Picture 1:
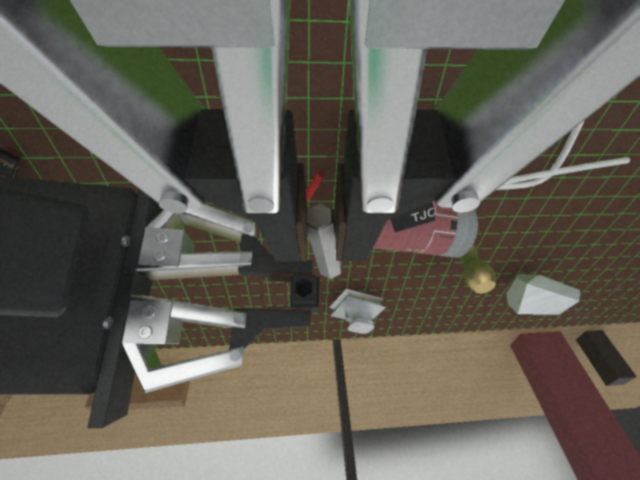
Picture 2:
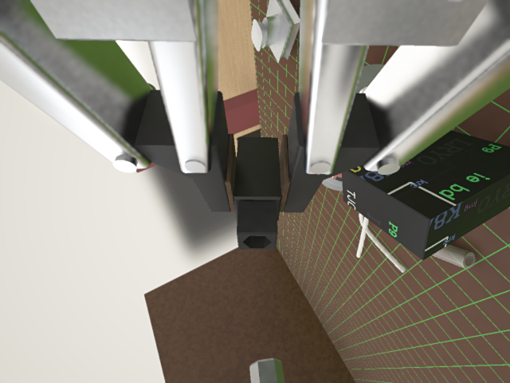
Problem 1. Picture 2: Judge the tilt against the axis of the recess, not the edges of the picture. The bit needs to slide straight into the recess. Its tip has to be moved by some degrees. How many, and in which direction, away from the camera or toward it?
6 degrees, toward the camera.
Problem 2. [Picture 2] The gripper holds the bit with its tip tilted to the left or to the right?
The tip is tilted to the left.
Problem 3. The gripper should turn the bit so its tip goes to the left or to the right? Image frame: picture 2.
So the tip goes to the right.
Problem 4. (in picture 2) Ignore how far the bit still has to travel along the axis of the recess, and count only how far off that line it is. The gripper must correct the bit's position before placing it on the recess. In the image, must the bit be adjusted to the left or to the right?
To the left
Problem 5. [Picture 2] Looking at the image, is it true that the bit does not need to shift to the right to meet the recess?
Yes
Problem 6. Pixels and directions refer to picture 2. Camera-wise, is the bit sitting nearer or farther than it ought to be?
farther
